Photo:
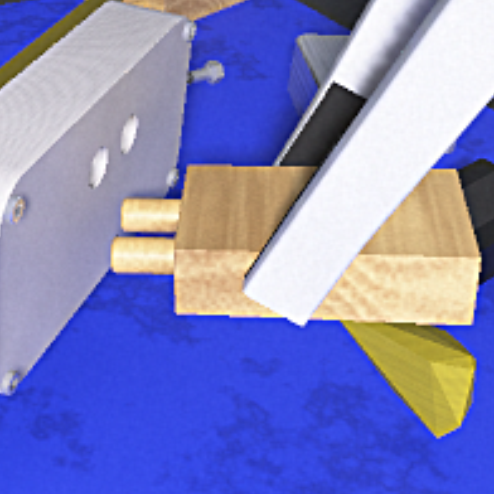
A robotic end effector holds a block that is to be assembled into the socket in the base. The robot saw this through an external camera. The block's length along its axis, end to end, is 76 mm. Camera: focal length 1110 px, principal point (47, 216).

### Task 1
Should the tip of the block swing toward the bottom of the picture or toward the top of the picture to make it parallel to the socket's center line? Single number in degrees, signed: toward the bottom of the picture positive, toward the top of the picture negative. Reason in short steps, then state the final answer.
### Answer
Tip at (118, 234)
50 mm back along its center line: (342, 240)
If it were straight, that would be at (332, 298)
The difference has a component of 58.8 px toward the top of the picture
At about 4.6 px/mm, that's 58.8 / 4.6 = 12.8 mm
Its tail end leans asin(12.8 / 50) = 15° that way, so its tip points toward the bottom of the picture
Answer: -15
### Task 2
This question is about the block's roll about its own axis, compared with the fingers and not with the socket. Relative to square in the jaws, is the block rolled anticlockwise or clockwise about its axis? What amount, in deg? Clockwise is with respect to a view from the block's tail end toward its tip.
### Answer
Anticlockwise, 10°
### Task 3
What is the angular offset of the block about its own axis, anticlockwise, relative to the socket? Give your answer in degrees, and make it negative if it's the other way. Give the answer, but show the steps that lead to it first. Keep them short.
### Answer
Across its tip, its midline runs from (117, 219) to (118, 248)
Matched to the socket, that would run from (117, 219) to (119, 248)
So it's rolled about 1° clockwise
Answer: -1
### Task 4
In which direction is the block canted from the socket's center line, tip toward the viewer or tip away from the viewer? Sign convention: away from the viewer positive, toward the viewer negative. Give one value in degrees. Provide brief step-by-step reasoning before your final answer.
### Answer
If it were straight, the block would be seen about 73° from end-on
It's seen about 82° from end-on
Its tail end leans 82 - 73 = 9° away from the viewer, so its tip points toward the viewer
Answer: -9
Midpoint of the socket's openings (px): (114, 150)
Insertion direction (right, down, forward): [-0.89, -0.27, 0.36]
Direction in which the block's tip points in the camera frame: [-0.98, -0.02, 0.20]
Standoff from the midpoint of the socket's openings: 7.3 mm
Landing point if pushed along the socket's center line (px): (89, 225)
